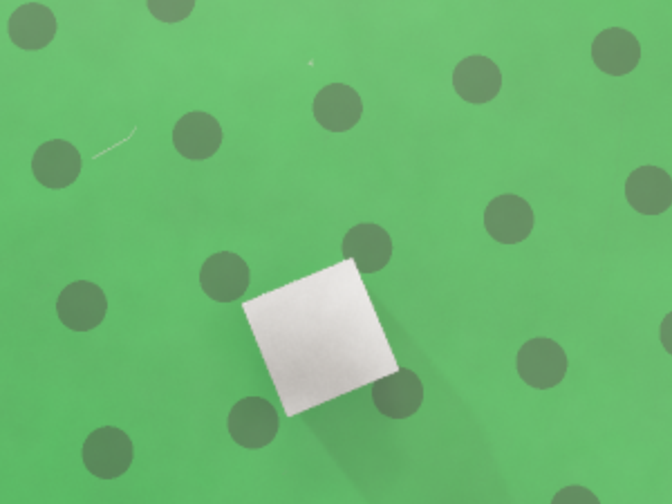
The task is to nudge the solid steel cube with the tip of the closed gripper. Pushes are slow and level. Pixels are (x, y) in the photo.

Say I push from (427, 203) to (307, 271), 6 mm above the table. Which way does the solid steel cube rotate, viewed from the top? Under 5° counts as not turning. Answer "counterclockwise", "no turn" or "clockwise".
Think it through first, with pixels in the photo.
In the photo, it goes mostly left.
The center of mass is at (318, 333).
The push's line passes above the center of mass.
Pushing left, above the center of mass, turns it counterclockwise.
Answer: counterclockwise
